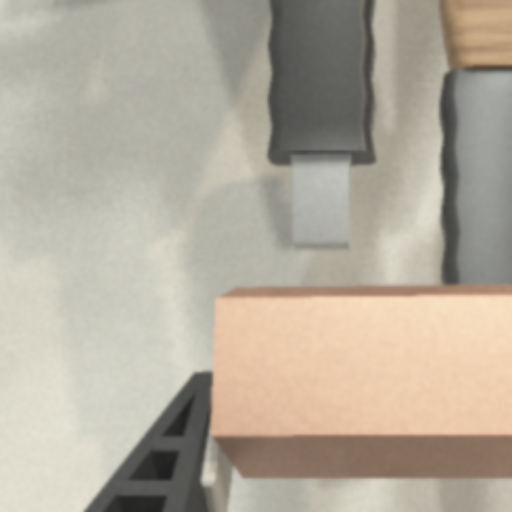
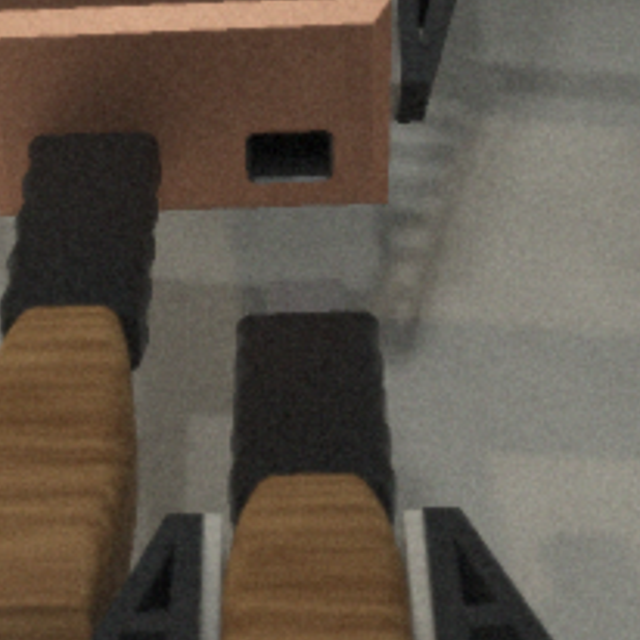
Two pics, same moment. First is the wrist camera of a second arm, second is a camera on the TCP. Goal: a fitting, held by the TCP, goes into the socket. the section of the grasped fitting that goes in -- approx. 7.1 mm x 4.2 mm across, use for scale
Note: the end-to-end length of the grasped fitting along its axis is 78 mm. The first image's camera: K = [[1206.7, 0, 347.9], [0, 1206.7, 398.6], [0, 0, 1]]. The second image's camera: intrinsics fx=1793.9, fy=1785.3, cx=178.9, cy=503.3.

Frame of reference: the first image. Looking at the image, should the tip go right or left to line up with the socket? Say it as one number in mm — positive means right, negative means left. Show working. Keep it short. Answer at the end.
Tip at [321, 246], socket at [326, 328]
Gap along the axis ≈ 13.2 mm
Pushed straight in, it lands at [320, 349]
Its miss has a component of 6.0 px left
Scale that way ≈ 8.55 px/mm
Offset = 6.0 / 8.55 = 0.7 mm
Answer: 0.7

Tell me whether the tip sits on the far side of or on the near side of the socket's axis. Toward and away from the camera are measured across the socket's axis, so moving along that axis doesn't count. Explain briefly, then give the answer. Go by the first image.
The first image: tip at [321, 246], socket at [326, 328]
The second image: tip at [306, 297], socket at [289, 157]
Let g be the gap along the axis, d the offset away from the first image's camera, and s the offset to the right in the first image
s ≈ -0.7 mm
In the first image it looks 10.1 mm out along the axis: 0.95 g - 0.3 d = 10.1
In the second image it looks 13.7 mm out along the axis: 0.52 g + 0.85 d + 0.07 s = 13.7
Solving: g = 13.2 mm, d = 8.1 mm
Answer: far side

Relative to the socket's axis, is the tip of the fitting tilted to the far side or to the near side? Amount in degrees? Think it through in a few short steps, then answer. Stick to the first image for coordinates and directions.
Tip at [321, 246]
20 mm back along its center line: [322, 87]
If it were straight, that would be at [323, 98]
The difference has a component of 14.4 px to the near side
At about 3.92 px/mm, that's 14.4 / 3.92 = 3.7 mm
Its back end leans asin(3.7 / 20) = 11° that way, so its tip points to the far side
Answer: far side, 11°
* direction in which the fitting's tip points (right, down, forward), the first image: [0.00, 1.00, -0.06]
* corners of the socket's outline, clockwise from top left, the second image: [248, 136], [329, 133], [330, 177], [250, 180]
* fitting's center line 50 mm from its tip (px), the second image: [314, 580]
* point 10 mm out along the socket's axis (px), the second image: [290, 211]
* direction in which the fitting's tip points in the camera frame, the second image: [0.05, -0.52, 0.85]
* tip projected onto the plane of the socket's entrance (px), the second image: [304, 223]

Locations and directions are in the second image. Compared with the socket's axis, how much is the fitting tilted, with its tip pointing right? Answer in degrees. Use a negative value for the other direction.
0

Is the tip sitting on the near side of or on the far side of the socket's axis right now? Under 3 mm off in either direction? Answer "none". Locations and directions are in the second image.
far side

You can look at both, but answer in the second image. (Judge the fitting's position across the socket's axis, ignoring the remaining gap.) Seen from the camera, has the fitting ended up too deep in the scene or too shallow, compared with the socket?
Too deep
